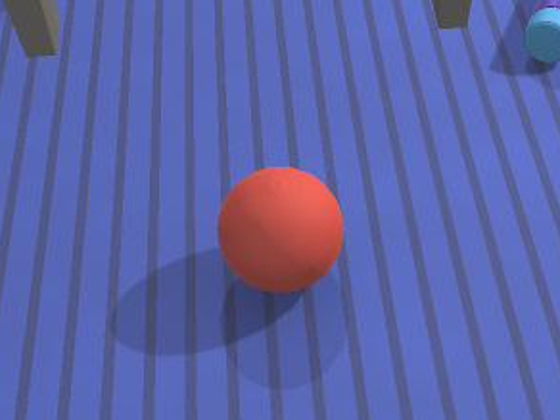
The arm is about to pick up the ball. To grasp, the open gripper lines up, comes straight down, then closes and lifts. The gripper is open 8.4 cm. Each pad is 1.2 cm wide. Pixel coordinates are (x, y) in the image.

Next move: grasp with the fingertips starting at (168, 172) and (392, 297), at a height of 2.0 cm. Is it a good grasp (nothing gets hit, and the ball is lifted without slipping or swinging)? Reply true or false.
true
